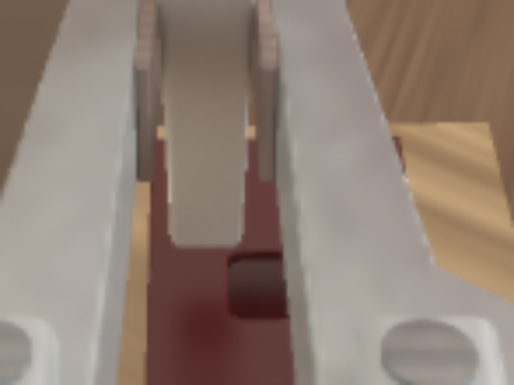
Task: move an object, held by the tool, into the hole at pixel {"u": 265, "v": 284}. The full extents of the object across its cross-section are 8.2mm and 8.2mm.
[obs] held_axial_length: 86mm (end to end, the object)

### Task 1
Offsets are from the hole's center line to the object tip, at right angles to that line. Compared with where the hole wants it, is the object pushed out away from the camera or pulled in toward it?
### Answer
Pushed out

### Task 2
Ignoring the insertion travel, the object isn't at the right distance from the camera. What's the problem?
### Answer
It's too far from the camera.

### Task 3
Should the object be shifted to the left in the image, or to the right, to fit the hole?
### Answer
It should be shifted to the right.

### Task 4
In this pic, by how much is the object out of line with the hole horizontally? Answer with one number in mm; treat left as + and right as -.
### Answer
+7.2 mm

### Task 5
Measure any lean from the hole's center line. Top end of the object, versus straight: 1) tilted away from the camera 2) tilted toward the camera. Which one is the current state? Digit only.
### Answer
2

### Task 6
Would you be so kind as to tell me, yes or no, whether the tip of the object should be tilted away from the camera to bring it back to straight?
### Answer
No
